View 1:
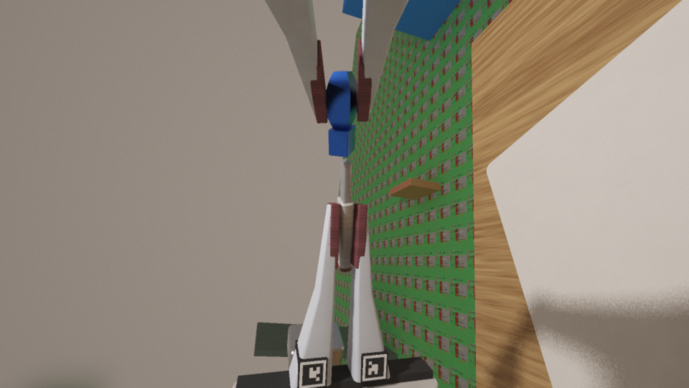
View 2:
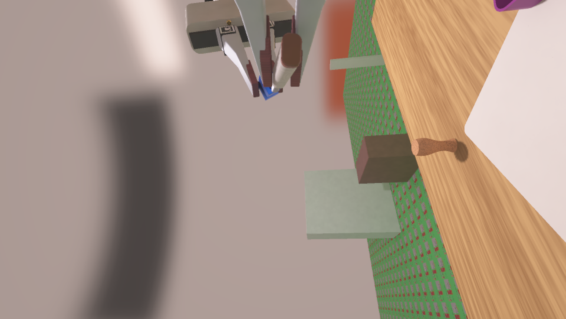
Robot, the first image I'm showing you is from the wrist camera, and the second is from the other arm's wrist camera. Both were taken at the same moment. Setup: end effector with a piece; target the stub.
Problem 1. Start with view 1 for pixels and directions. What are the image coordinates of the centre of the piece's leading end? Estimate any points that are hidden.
[342, 152]
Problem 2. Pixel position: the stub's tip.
[346, 161]
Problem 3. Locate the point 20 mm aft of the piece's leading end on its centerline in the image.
[342, 115]
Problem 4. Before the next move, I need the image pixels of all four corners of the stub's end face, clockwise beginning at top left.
[340, 159], [347, 158], [352, 163], [344, 164]
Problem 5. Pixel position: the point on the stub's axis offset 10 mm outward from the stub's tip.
[346, 144]
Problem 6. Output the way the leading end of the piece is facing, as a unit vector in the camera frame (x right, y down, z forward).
[-0.01, 0.90, 0.44]
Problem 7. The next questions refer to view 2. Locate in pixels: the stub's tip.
[275, 85]
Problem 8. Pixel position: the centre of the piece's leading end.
[270, 82]
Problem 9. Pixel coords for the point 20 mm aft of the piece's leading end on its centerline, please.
[268, 86]
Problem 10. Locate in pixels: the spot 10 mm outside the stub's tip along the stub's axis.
[273, 88]
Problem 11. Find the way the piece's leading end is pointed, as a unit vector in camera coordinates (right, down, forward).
[0.14, 0.13, -0.98]
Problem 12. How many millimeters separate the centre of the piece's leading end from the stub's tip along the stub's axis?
7.0 mm
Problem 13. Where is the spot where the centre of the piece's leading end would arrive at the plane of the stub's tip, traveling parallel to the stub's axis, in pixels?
[270, 80]
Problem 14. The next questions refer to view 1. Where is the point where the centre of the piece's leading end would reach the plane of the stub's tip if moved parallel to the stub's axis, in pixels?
[342, 164]
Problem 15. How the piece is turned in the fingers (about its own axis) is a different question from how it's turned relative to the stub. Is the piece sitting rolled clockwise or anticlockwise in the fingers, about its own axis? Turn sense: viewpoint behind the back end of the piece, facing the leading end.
clockwise
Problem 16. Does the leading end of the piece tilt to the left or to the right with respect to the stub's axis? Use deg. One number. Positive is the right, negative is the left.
0
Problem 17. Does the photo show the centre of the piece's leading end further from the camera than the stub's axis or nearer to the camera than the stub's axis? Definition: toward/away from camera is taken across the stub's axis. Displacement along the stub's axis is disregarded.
nearer
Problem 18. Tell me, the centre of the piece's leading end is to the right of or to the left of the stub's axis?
left
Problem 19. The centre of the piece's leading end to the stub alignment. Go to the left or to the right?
right
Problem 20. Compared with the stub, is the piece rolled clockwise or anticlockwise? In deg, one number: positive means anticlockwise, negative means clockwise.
-31
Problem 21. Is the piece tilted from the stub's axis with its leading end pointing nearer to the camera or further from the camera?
further
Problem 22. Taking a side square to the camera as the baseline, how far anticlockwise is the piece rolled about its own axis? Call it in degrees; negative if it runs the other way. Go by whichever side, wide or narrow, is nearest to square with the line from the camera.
-16
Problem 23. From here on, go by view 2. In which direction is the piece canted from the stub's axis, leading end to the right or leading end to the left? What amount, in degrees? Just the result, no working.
1° right
